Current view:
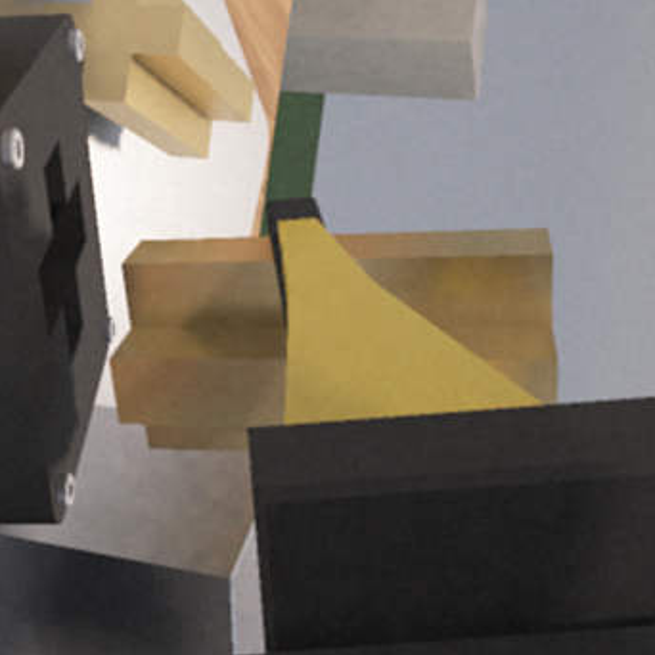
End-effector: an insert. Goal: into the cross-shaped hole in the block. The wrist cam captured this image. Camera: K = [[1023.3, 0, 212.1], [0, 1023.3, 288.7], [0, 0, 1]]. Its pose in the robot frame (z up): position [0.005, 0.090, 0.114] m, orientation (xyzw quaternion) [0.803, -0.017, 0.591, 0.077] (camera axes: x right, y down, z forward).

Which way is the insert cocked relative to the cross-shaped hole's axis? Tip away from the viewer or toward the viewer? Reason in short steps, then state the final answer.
If it were straight, the insert would be seen about 82° from end-on
It's seen about 72° from end-on
Its rear end leans 82 - 72 = 10° toward the viewer, so its tip points away from the viewer
Final answer: Away
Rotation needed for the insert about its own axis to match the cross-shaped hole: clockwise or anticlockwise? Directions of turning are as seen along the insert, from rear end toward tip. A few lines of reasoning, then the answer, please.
Across its tip, its midline runs from (130, 251) to (157, 432)
Matched to the cross-shaped hole, that would run from (127, 256) to (160, 425)
So it's rolled about 7° clockwise
Final answer: Anticlockwise
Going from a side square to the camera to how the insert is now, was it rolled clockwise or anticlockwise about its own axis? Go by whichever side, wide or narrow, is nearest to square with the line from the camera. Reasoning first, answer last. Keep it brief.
Across its tip, its midline runs from (130, 251) to (157, 432)
Square to the camera, that would run from (144, 245) to (144, 445)
So it's rolled about 25° anticlockwise
Final answer: Anticlockwise
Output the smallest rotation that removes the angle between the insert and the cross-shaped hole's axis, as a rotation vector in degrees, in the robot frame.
[1, 10, -1]
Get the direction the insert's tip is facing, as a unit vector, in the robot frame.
[-0.06, -0.11, -0.99]
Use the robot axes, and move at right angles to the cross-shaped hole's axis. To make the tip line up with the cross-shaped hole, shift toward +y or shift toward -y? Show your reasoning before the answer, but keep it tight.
Move toward the bottom of the picture ≈ -15.9 mm, along [-0.12, -0.98, 0.12]
Move away from the viewer ≈ -6.3 mm, along [0.97, -0.15, -0.22]
y: -15.9 × -0.98 + -6.3 × -0.15 = 16.5 mm
Final answer: +y
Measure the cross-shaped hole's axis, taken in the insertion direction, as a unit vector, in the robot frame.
[-0.23, -0.09, -0.97]
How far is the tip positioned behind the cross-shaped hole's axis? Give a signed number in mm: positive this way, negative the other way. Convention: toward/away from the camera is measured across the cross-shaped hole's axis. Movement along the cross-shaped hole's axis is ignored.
+6.3
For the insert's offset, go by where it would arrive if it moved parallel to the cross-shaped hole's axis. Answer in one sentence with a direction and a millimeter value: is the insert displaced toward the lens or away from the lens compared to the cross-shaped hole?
It is displaced 6.3 mm away from the lens.
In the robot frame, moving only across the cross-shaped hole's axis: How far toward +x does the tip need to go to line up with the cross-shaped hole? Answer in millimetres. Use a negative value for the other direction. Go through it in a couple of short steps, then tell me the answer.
Move toward the bottom of the picture ≈ -15.9 mm, along [-0.12, -0.98, 0.12]
Move away from the viewer ≈ -6.3 mm, along [0.97, -0.15, -0.22]
x: -15.9 × -0.12 + -6.3 × 0.97 = -4.2 mm
Final answer: -4.2
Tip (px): (144, 345)
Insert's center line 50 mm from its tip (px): (441, 344)
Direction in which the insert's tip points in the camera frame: [-0.97, 0.02, 0.25]
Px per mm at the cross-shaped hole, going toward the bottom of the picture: 6.0
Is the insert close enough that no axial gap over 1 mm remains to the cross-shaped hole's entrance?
No
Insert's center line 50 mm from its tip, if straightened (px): (438, 340)
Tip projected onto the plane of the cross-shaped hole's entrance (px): (74, 346)
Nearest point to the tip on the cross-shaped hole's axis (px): (137, 251)
